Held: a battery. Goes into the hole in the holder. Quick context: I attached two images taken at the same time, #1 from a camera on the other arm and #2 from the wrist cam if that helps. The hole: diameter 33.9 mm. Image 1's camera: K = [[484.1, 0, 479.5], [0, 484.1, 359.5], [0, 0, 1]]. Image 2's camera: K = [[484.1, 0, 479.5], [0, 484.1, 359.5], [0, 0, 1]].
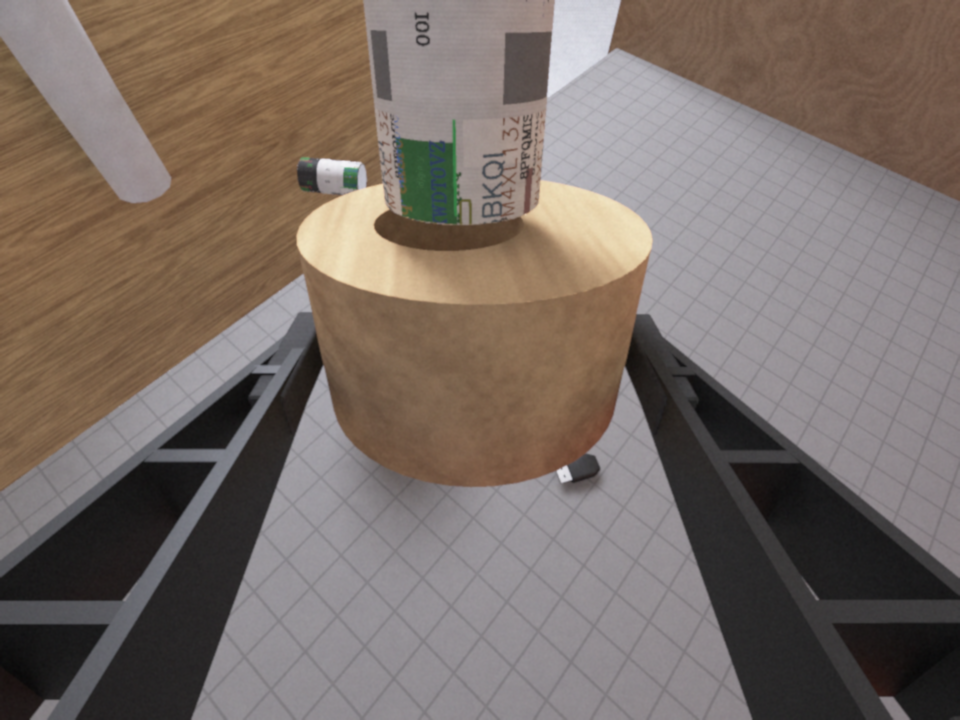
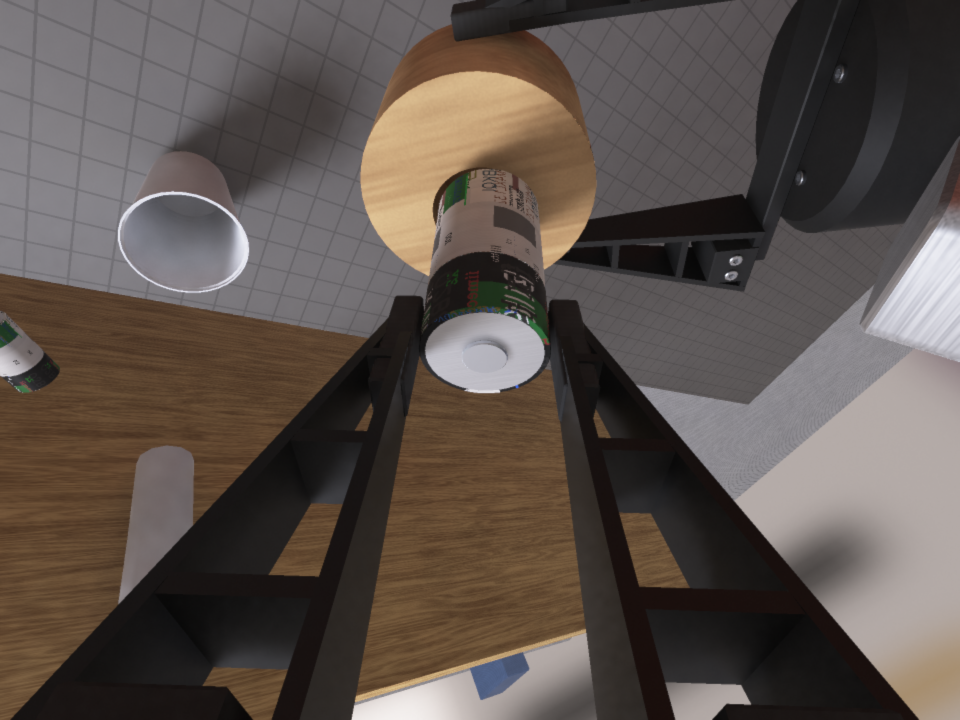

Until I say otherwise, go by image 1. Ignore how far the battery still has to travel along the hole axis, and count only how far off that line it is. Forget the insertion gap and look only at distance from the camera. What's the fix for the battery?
Move it away from the camera.

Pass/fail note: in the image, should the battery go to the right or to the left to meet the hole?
To the left

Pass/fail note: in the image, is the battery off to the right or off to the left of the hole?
Off to the right

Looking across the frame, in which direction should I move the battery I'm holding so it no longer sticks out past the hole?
To the left.
